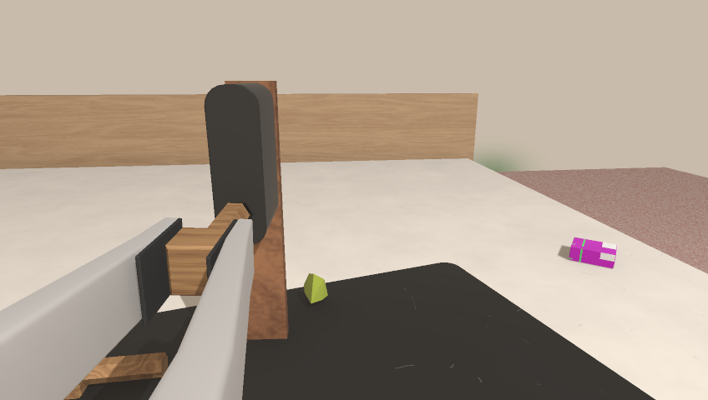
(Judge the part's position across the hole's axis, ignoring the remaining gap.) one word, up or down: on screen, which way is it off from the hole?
up
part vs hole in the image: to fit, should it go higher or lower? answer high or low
low
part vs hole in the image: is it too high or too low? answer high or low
high
